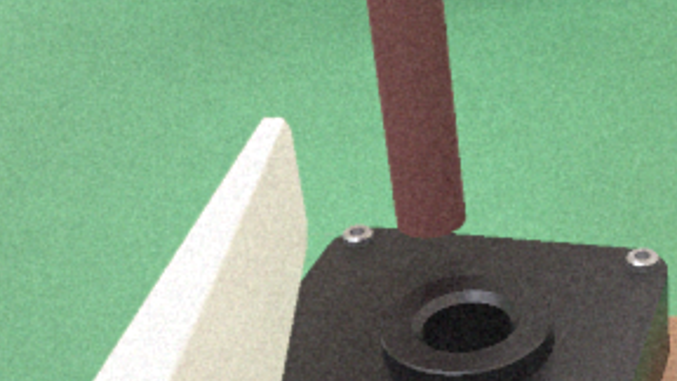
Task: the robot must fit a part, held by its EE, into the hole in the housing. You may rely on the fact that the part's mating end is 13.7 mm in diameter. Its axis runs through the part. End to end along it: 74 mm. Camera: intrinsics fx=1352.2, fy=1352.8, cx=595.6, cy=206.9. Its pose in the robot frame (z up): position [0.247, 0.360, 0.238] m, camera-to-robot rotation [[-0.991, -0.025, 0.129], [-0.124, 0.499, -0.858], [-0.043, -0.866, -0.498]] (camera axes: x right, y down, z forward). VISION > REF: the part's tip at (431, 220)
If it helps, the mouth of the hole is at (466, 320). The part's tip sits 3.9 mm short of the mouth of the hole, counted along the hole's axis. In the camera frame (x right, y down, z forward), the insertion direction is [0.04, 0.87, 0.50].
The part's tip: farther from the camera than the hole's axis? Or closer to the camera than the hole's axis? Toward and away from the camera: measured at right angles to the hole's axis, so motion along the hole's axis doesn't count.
Farther
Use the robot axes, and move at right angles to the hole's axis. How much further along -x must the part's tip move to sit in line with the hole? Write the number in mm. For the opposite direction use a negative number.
12.5
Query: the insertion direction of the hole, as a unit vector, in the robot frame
[0.00, 0.00, -1.00]
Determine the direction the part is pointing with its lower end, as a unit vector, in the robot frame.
[0.00, 0.00, -1.00]
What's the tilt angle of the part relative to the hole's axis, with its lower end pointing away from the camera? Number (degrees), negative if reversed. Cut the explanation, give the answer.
0
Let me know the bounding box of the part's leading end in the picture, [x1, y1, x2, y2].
[396, 202, 466, 238]
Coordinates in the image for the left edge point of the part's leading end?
(396, 224)
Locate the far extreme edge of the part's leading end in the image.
(429, 203)
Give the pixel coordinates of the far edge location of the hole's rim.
(462, 295)
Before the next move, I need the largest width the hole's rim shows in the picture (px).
91 px
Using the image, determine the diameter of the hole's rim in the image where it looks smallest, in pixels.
51 px
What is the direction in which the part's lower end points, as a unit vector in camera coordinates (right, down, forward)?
[0.04, 0.87, 0.50]
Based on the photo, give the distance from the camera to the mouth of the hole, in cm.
24.4 cm
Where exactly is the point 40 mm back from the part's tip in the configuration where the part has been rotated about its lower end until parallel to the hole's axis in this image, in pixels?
(408, 30)
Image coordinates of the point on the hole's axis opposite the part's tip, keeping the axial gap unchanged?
(464, 302)
